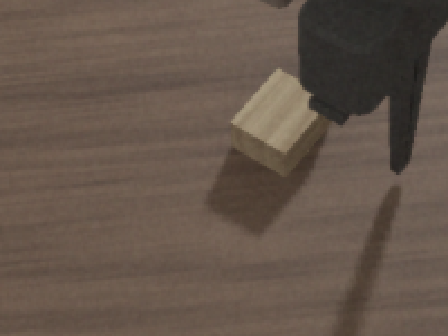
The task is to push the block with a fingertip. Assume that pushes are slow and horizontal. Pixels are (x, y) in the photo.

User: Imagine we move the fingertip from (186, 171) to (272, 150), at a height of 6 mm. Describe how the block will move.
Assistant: It slides, and turns counterclockwise by about 15° (seen from above).
